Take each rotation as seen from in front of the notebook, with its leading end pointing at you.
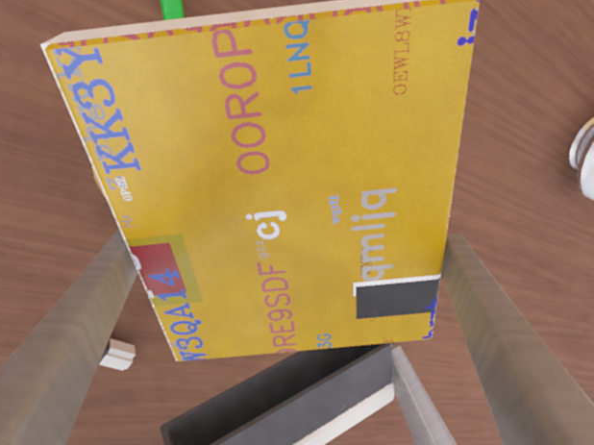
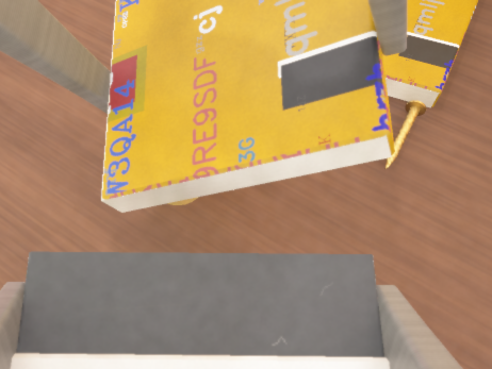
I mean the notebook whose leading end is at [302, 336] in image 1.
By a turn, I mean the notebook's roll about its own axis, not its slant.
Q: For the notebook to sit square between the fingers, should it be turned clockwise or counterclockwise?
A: Counterclockwise
